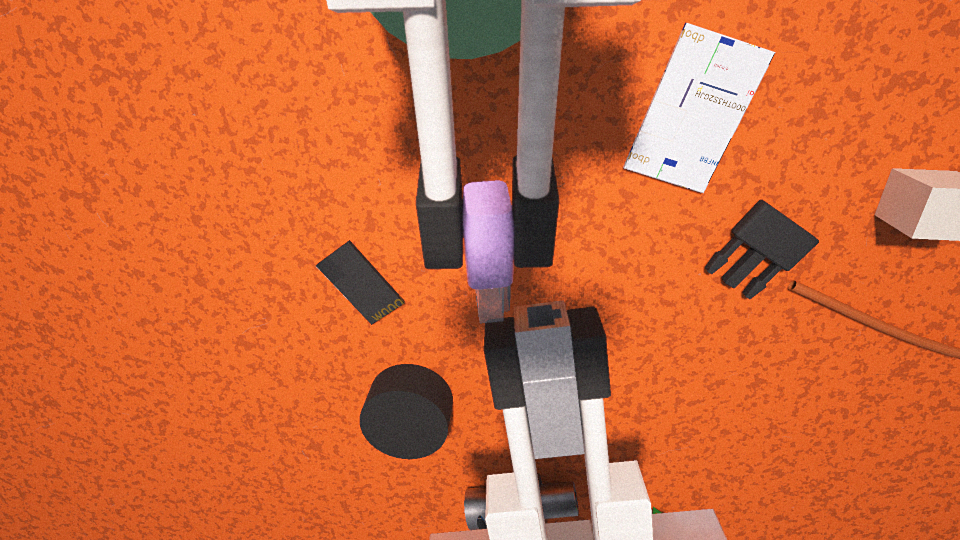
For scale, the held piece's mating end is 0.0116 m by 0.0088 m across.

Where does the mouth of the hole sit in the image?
[540, 315]

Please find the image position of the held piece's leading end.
[489, 306]

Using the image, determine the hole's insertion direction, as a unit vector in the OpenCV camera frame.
[0.16, 0.91, 0.38]

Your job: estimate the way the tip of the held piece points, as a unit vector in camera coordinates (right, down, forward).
[0.02, 0.69, 0.73]

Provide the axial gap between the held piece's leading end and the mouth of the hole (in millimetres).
4.5

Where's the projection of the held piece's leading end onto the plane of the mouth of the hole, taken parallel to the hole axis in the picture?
[491, 320]

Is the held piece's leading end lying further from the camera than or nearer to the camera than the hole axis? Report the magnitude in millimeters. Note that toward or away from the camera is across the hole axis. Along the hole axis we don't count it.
1.4 mm further

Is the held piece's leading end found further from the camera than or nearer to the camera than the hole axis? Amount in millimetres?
1.4 mm further

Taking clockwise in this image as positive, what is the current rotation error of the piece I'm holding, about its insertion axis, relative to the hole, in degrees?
-5.6°

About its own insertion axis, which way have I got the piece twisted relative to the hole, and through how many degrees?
Counterclockwise, through 5.6 degrees.

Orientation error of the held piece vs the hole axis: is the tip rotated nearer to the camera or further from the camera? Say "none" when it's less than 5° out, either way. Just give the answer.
Further

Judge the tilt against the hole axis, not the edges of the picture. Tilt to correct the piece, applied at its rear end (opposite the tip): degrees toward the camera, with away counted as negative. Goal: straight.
-24.2°

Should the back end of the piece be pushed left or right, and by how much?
Left, 6.8°

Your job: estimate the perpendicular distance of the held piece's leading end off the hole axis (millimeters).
13.8
